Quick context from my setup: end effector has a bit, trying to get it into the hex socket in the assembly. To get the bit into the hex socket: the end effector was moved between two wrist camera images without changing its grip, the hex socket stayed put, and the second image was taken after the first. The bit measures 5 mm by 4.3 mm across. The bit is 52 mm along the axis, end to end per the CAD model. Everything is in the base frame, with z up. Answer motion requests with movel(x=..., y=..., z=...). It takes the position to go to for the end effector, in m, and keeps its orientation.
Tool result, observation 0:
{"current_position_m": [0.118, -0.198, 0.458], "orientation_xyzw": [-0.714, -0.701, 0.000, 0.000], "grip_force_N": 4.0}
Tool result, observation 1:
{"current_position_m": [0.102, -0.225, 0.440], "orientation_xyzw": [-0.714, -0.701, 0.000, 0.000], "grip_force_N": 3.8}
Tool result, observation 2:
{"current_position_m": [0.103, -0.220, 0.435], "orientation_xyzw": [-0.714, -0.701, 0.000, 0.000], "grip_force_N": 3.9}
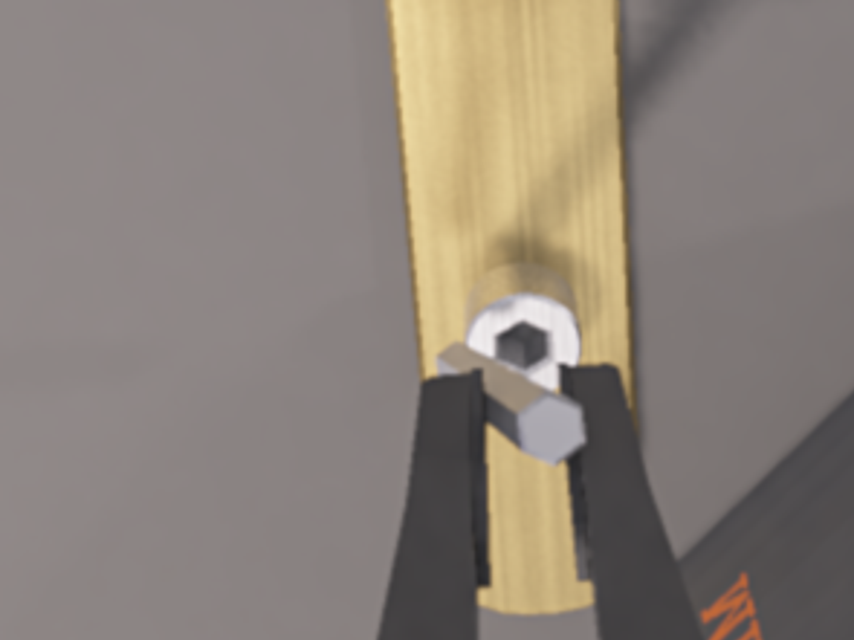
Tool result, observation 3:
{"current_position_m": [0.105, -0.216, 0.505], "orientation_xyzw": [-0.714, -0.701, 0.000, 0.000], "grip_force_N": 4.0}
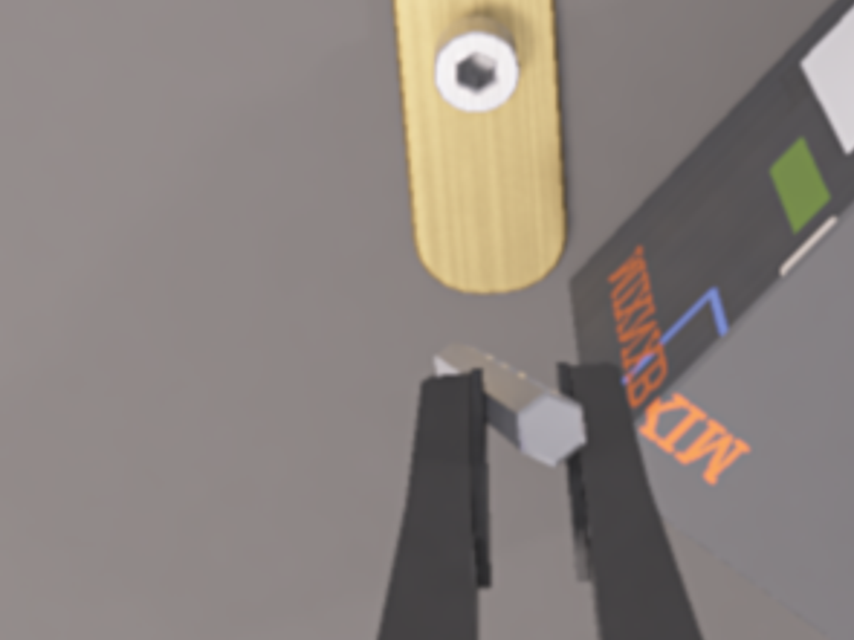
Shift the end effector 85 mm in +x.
movel(x=0.190, y=-0.216, z=0.505)

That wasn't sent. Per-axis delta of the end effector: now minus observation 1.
[0.003, 0.009, 0.065]
